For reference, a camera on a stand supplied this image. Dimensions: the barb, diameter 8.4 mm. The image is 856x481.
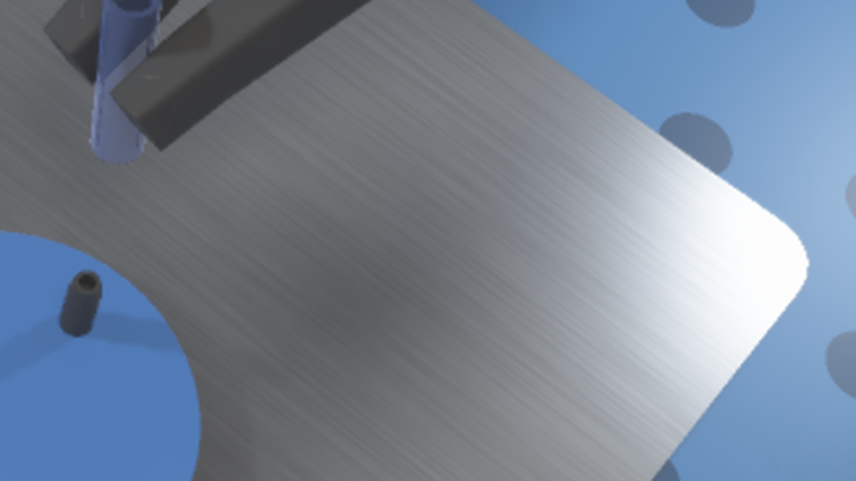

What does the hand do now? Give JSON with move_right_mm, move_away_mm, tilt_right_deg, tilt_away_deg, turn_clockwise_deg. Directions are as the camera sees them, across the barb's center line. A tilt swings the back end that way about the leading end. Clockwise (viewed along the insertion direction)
{"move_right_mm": 2.5, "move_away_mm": 3.5, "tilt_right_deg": 6, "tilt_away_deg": -5, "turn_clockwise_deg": 0}
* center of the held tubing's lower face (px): [117, 143]
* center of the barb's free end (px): [87, 282]
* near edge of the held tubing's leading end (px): [111, 163]
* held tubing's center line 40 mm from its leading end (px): [130, 22]
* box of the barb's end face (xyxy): [73, 270, 101, 294]
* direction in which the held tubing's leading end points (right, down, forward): [-0.01, 0.64, 0.77]
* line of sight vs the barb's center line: 29°
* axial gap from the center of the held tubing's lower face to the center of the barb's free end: 68 mm
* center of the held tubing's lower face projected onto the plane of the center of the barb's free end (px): [73, 291]
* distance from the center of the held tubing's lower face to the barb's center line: 4 mm
